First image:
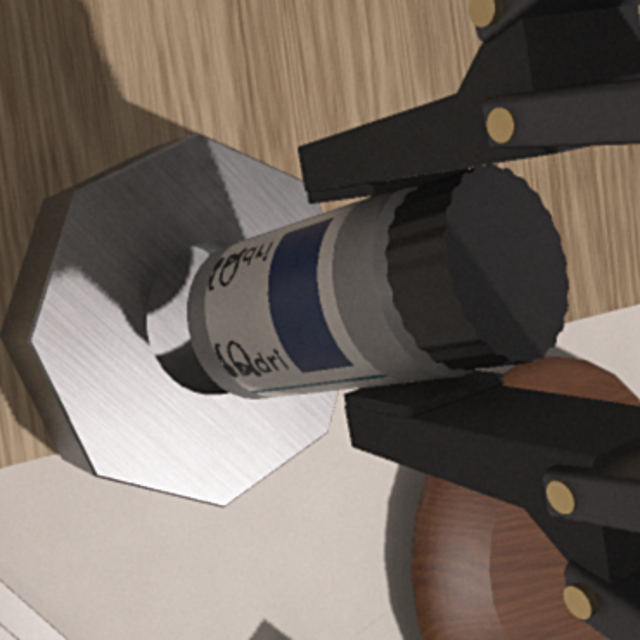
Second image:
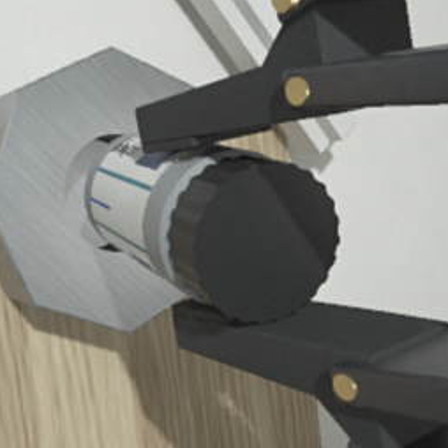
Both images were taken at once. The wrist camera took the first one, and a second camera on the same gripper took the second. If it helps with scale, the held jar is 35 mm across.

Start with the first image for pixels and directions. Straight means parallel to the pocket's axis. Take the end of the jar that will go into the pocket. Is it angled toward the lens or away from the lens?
Toward the lens
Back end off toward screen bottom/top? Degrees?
Toward screen top, 11°
